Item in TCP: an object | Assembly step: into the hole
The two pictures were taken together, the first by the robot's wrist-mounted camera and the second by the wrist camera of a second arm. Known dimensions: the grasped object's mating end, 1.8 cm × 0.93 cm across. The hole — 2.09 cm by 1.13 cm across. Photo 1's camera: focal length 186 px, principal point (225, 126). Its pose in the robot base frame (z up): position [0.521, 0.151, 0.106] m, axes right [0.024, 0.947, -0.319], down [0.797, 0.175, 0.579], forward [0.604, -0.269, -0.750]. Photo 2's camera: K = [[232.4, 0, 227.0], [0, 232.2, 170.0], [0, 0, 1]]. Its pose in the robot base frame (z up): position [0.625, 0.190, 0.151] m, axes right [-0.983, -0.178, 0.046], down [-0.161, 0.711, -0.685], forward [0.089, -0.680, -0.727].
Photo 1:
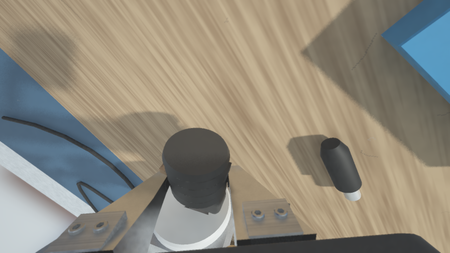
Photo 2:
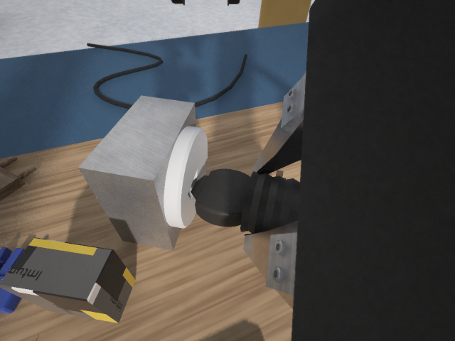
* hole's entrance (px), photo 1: (198, 204)
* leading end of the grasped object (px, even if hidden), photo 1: (200, 204)
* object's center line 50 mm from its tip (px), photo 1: (197, 168)
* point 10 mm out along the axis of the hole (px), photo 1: (197, 196)
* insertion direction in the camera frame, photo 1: [0.02, 0.80, 0.60]
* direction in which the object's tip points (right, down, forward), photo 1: [-0.05, 0.73, 0.69]
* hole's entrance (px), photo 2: (193, 186)
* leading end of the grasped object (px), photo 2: (193, 189)
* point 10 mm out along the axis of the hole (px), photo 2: (209, 189)
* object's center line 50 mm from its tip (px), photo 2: (275, 206)
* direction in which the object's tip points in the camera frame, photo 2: [-0.96, -0.18, 0.22]
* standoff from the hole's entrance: 0.8 mm
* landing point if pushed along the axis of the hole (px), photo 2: (192, 188)
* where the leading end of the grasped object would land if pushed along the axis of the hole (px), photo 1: (201, 205)

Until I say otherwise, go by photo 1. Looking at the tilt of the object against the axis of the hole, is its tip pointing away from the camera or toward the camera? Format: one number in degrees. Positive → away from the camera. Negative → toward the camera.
+7

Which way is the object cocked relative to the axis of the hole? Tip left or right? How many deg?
left, 2°

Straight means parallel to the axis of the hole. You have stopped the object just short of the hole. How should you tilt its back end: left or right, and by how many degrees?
Left, 2°

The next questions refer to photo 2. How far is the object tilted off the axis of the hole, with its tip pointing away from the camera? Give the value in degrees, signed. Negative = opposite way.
+7

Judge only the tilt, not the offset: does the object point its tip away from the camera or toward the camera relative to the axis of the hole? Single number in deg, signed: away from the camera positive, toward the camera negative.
+7

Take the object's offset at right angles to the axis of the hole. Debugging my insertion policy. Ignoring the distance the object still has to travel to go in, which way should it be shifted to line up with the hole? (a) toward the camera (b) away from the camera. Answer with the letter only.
b

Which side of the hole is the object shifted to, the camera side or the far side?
The camera side, 1.5 mm.
